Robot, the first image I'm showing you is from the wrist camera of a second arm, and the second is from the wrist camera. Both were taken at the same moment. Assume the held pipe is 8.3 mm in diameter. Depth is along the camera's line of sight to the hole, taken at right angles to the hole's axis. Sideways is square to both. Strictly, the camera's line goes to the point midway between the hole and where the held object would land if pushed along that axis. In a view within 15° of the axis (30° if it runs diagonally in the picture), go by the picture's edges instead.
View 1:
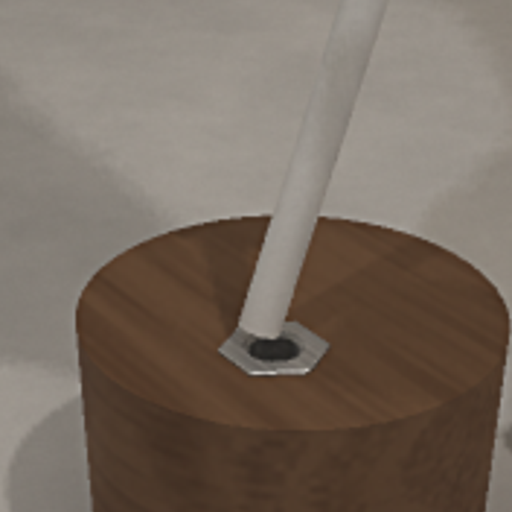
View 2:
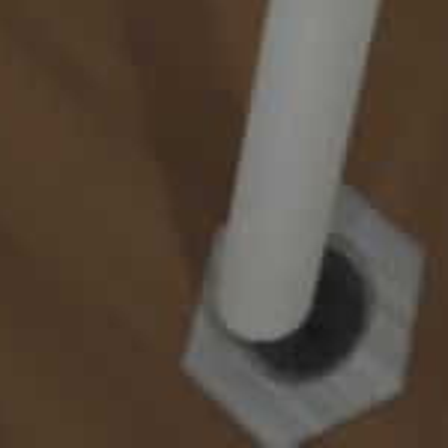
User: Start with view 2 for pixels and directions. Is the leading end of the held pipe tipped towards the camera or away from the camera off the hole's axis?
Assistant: Towards
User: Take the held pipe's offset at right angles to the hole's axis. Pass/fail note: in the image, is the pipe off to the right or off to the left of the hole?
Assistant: Off to the left
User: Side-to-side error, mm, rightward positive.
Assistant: -2.9 mm
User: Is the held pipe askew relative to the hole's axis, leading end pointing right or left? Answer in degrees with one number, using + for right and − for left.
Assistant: -19
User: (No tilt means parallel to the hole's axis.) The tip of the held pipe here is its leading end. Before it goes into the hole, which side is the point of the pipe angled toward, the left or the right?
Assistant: It's angled toward the left.
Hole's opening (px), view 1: (274, 345)
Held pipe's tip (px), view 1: (258, 329)
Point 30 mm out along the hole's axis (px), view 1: (276, 202)
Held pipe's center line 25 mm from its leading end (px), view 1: (298, 207)
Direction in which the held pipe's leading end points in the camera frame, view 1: [-0.30, 0.85, 0.43]
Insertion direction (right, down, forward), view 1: [-0.02, 0.79, 0.62]
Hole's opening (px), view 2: (305, 304)
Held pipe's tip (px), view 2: (264, 293)
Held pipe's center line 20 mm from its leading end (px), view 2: (296, 135)
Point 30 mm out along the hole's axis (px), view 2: (257, 158)
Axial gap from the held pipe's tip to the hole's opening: 3.1 mm
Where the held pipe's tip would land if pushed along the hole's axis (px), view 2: (269, 306)
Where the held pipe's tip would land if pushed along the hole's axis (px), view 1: (258, 343)
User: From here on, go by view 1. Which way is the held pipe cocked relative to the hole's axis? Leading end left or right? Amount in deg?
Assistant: 17° left
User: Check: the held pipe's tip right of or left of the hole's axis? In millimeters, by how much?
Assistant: 3.1 mm left
